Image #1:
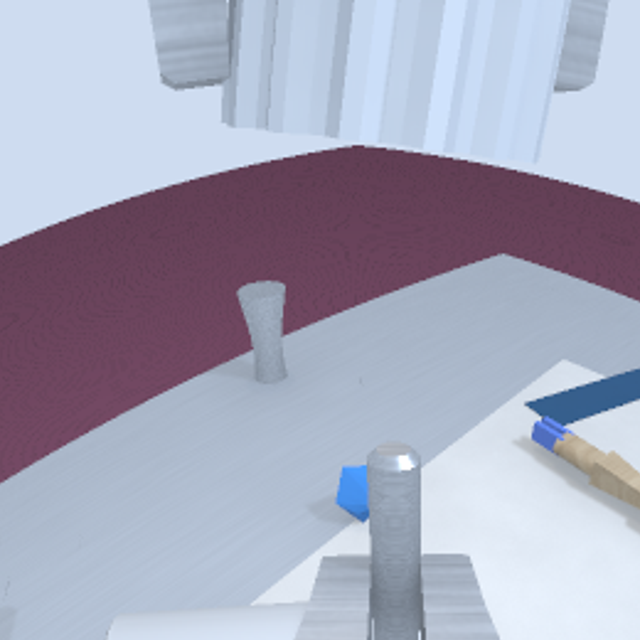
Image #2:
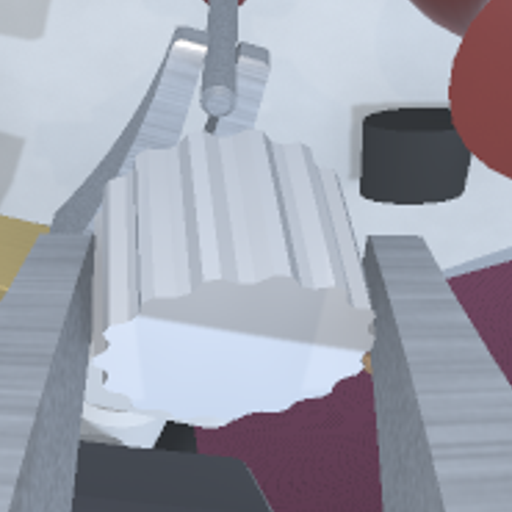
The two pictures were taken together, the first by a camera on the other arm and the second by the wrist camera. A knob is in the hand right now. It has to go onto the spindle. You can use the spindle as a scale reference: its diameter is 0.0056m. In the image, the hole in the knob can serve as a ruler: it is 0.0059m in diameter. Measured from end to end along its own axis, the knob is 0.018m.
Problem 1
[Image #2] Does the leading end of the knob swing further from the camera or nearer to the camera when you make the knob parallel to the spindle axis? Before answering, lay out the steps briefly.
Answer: If it were straight, the knob would be seen about 41° from end-on
It's seen about 50° from end-on
Its back end leans 50 - 41 = 9° further from the camera, so its leading end points nearer to the camera
So: Further
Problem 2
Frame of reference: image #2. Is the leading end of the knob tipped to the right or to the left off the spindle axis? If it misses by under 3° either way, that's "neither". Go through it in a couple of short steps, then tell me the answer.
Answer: Leading end at [220, 221]
10 mm back along its center line: [229, 294]
If it were straight, that would be at [217, 285]
The difference has a component of 12.9 px to the right
At about 9.64 px/mm, that's 12.9 / 9.64 = 1.3 mm
Its back end leans asin(1.3 / 10) = 7° that way, so its leading end points to the left
So: Left
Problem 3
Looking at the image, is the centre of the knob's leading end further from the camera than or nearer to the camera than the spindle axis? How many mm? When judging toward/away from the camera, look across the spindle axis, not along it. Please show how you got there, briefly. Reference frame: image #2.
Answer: Image #2: leading end at [220, 221], spindle at [218, 105]
Image #1: leading end at [381, 131], spindle at [393, 449]
Let g be the gap along the axis, d the offset away from image #2's camera, and s the offset to the right in image #2
s ≈ 1.0 mm
In image #2 it looks 13.0 mm out along the axis: 0.52 g + 0.85 d - 0.01 s = 13.0
In image #1 it looks 29.7 mm out along the axis: 0.9 g - 0.43 d + 0.11 s = 29.7
Solving: g = 31.1 mm, d = -3.7 mm
So: Nearer, 3.7 mm
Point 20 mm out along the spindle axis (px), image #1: [386, 251]
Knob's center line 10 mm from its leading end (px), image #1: [395, 29]
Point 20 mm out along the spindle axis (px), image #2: [213, 186]
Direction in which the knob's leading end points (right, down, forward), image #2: [-0.07, -0.79, 0.60]
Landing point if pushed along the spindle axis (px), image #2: [225, 84]
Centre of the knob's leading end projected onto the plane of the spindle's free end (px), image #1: [393, 433]
